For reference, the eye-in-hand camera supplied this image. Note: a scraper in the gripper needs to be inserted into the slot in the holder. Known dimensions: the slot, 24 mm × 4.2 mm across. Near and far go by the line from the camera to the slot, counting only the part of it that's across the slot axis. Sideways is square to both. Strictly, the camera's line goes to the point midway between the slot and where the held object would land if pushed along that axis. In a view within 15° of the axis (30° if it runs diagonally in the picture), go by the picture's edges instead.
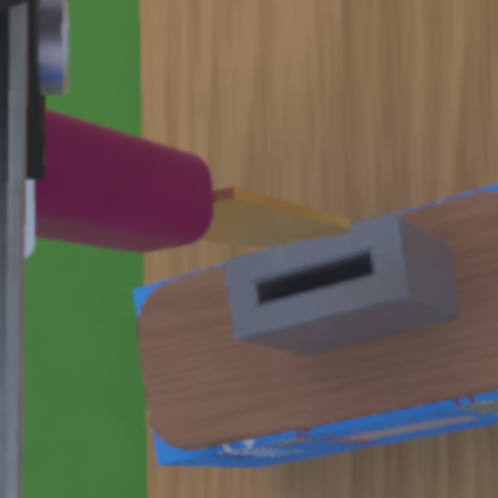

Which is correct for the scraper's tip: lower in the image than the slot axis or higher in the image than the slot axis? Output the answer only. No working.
Higher

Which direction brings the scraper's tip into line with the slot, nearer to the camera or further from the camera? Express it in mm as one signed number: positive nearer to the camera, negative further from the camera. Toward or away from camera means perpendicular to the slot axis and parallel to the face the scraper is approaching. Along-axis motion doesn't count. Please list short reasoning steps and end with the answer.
Tip at (310, 237), slot at (311, 278)
Gap along the axis ≈ 13.9 mm
Pushed straight in, it lands at (338, 249)
Its miss has a component of 12.7 px nearer to the camera
Scale that way ≈ 4.73 px/mm
Offset = 12.7 / 4.73 = 2.7 mm
So: -2.7

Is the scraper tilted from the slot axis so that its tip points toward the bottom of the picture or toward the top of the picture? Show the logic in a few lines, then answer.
Tip at (310, 237)
50 mm back along its center line: (177, 207)
If it were straight, that would be at (182, 178)
The difference has a component of 28.3 px toward the bottom of the picture
At about 6.97 px/mm, that's 28.3 / 6.97 = 4.1 mm
Its tail end leans asin(4.1 / 50) = 5° that way, so its tip points toward the top of the picture
So: Up

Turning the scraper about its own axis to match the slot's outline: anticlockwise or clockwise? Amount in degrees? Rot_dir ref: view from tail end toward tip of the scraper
7° anticlockwise
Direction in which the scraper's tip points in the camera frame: [0.55, -0.10, 0.83]
